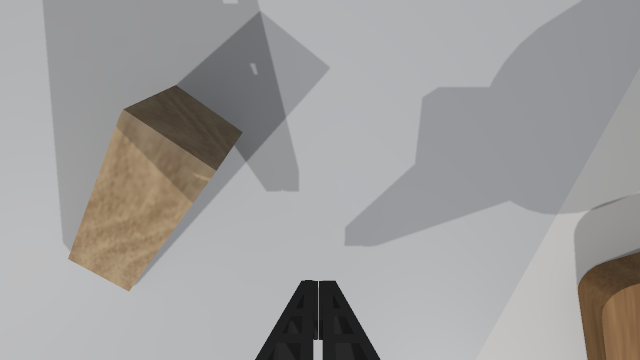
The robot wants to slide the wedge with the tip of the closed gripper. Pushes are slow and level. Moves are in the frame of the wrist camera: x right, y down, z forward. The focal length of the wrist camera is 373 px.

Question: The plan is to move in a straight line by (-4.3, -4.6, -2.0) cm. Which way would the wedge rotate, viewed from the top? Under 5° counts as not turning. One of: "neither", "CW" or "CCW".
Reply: CCW

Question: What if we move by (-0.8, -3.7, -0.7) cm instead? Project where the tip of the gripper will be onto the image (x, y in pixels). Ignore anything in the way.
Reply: (293, 182)

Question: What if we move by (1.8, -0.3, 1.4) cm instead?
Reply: (365, 272)
